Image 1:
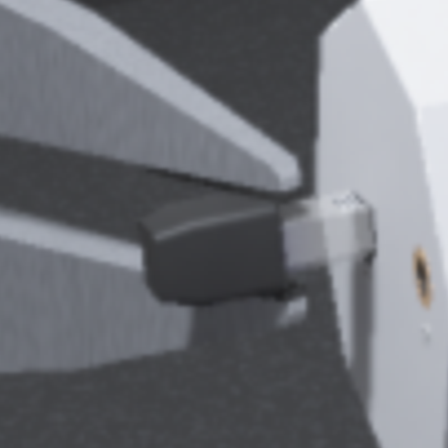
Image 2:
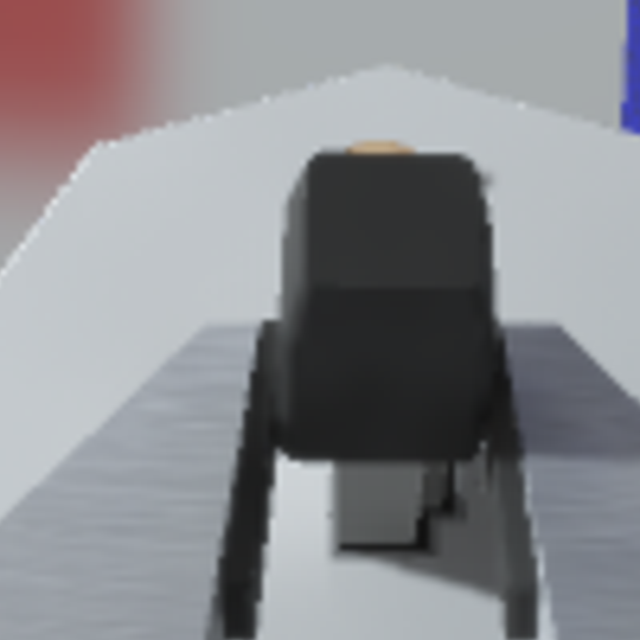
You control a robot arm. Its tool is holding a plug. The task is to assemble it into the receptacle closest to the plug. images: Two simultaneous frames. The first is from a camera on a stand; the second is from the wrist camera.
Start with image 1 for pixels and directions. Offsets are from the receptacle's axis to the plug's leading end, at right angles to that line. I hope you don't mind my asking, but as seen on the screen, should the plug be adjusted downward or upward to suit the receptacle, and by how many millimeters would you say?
Downward, 0.9 mm
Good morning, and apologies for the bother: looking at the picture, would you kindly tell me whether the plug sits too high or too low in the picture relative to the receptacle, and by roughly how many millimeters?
Too high, by 0.9 mm
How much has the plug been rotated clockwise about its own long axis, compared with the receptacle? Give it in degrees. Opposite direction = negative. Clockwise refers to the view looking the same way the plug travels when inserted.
0.5
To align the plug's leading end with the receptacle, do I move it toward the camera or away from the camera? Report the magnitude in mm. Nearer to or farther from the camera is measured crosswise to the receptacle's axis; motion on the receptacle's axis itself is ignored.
0.3 mm away
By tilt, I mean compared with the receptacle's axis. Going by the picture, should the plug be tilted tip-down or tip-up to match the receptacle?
tip-down
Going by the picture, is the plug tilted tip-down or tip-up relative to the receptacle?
tip-up
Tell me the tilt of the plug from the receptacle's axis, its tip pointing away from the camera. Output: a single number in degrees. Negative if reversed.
0.9
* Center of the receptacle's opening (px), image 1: [364, 225]
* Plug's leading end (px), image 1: [362, 219]
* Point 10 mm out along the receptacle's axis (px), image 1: [304, 234]
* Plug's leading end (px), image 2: [370, 483]
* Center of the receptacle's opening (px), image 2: [383, 486]
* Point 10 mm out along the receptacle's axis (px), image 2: [384, 426]
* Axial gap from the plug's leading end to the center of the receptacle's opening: 0.4 mm
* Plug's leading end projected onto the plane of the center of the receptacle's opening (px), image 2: [370, 485]
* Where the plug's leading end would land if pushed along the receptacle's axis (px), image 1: [364, 219]
